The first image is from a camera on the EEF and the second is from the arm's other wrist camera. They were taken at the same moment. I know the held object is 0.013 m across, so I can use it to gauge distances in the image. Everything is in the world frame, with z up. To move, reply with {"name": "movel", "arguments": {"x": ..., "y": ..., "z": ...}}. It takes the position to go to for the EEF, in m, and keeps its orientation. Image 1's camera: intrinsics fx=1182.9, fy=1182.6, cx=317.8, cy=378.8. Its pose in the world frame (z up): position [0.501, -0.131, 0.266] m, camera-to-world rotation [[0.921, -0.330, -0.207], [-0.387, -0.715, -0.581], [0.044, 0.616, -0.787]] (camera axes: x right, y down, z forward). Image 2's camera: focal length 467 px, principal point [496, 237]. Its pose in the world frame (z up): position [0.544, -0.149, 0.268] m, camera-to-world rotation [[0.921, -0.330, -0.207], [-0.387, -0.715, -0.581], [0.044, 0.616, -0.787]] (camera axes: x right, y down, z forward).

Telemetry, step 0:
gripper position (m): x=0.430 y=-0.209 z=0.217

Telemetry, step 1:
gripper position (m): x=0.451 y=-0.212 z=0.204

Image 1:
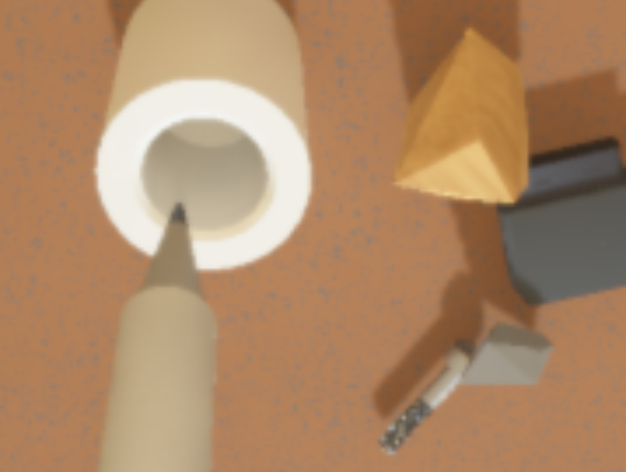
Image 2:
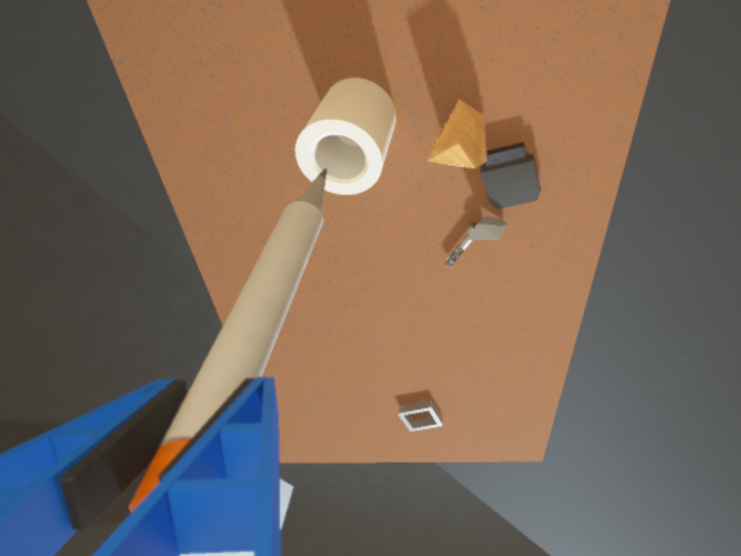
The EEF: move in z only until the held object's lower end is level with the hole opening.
{"name": "movel", "arguments": {"x": 0.451, "y": -0.212, "z": 0.196}}

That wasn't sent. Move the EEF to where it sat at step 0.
{"name": "movel", "arguments": {"x": 0.430, "y": -0.209, "z": 0.217}}
